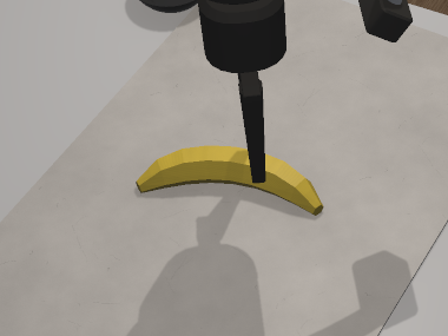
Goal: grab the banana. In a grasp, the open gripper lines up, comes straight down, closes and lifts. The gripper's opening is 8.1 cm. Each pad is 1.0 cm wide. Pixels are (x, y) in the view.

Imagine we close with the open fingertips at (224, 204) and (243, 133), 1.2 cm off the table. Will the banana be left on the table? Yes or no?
No
